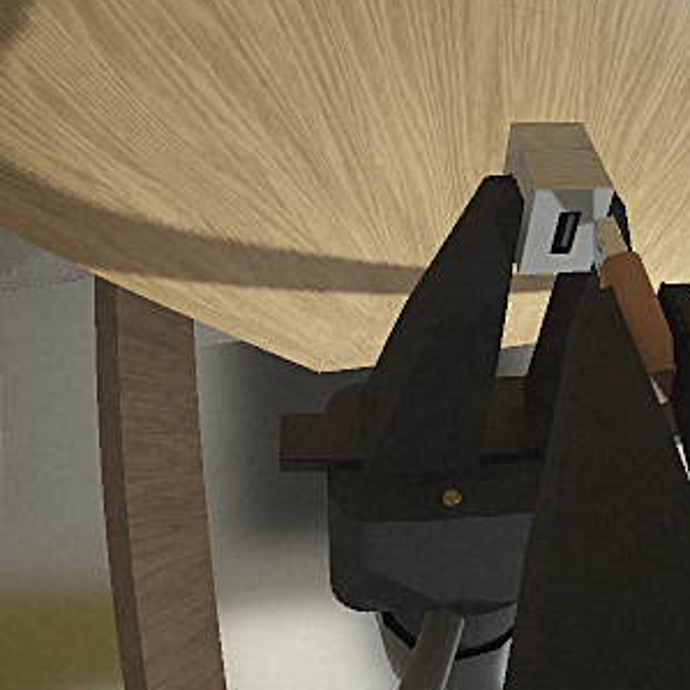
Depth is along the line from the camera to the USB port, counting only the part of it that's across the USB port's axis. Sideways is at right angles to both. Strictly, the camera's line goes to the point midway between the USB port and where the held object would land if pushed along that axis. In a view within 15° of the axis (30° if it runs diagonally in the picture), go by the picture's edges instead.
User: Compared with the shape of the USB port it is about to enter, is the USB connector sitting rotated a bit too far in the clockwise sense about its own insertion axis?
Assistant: No
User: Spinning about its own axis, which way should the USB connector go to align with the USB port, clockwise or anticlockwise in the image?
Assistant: It should go clockwise.
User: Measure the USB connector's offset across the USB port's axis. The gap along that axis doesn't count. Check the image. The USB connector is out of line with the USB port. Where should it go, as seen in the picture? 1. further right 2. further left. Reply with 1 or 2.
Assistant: 2
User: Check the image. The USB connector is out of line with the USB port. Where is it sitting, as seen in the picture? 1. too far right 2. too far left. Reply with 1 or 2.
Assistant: 1
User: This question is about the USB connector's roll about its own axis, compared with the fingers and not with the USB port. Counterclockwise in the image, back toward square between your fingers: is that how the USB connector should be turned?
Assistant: No
